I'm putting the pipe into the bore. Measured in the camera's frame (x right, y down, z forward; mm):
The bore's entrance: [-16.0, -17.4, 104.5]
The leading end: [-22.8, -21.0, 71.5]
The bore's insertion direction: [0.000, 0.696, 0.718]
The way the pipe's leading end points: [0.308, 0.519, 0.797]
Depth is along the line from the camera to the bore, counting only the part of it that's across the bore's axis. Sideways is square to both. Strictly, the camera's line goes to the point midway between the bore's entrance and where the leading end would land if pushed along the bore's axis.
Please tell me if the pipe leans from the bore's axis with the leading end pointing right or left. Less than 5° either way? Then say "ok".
Right

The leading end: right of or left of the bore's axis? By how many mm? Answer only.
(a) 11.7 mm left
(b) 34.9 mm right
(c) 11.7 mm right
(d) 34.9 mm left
a

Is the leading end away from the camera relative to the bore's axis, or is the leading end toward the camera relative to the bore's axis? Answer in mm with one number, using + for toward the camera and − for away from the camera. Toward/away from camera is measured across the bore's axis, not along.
18.0

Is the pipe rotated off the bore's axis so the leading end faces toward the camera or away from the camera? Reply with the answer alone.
Away
